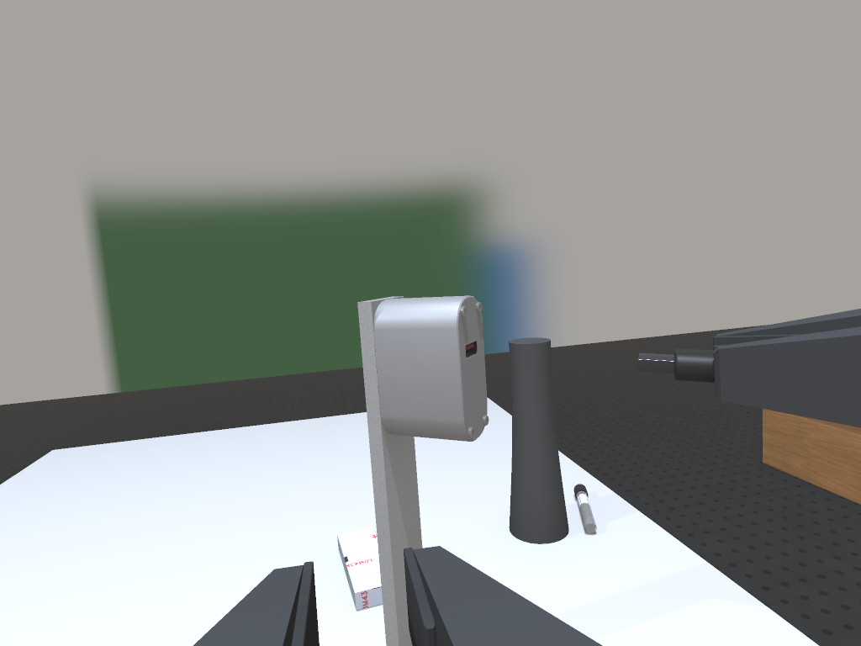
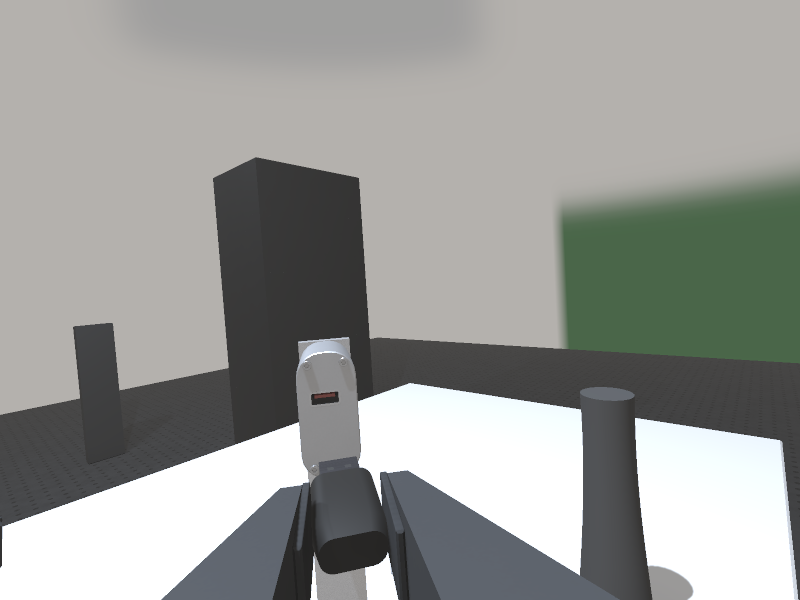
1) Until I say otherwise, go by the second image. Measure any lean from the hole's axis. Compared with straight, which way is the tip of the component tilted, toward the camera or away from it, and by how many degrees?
Toward the camera, 3°
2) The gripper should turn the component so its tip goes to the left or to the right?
So the tip goes to the right.
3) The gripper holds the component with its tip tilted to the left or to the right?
The tip is tilted to the left.
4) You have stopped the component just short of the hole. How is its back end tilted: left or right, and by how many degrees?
Right, 2°
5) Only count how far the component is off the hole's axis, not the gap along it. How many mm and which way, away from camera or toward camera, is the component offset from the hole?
5 mm away from the camera.
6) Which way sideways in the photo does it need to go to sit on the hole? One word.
left
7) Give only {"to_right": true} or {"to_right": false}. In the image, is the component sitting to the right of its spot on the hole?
{"to_right": true}
